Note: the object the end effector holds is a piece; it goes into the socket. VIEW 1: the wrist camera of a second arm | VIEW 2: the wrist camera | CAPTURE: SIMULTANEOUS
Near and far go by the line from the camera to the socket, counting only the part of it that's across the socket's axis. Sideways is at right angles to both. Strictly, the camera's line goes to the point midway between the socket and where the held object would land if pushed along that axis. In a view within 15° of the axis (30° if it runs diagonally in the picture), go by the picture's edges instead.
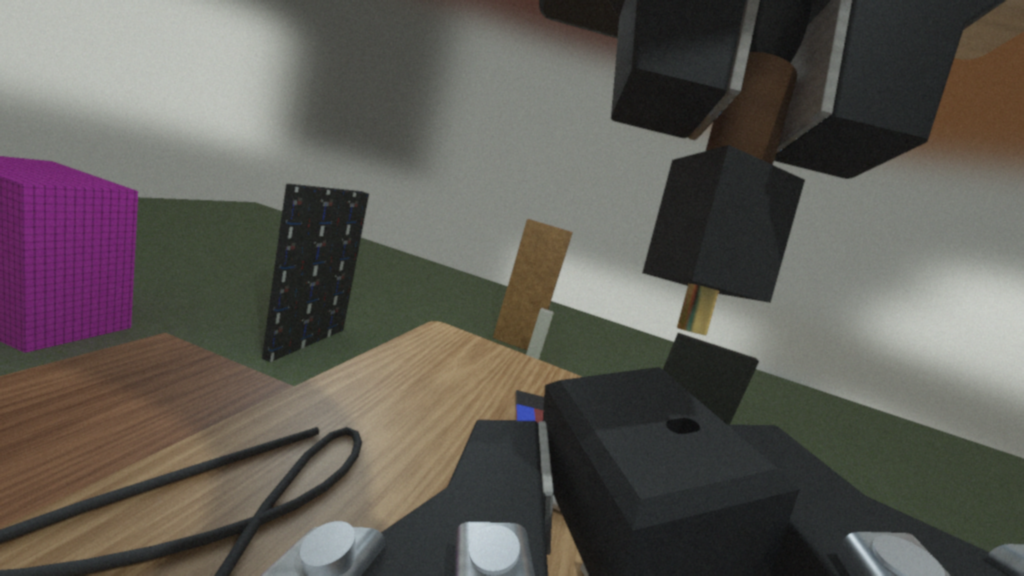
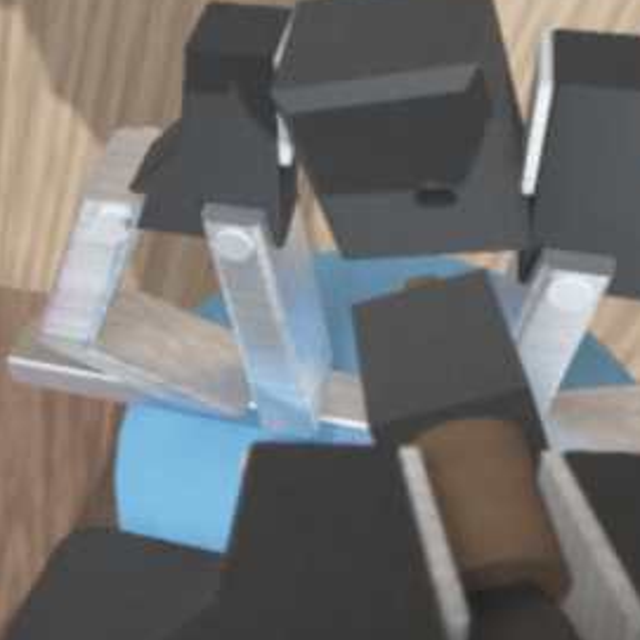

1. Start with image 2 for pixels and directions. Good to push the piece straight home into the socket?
Not yet. Tilt the piece's rear end 12 degrees left and 17 degrees to the far side, pivoting on its tip. Move the piece 0.5 mm right and 1.3 mm to the far side. Then slide it straight in.
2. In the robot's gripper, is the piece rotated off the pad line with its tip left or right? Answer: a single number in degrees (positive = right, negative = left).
1
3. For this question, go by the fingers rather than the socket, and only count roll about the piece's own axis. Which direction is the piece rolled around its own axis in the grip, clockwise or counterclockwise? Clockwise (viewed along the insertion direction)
counterclockwise
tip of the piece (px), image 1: x=691, y=332
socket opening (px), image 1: x=682, y=425
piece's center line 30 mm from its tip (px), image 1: x=763, y=69
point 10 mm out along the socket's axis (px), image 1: x=697, y=351
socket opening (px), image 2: x=435, y=198
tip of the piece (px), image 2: x=420, y=286
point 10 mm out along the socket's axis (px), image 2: x=426, y=280
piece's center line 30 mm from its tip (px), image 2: x=501, y=595
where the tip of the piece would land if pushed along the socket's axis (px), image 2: x=430, y=188
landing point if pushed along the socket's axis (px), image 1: x=674, y=418
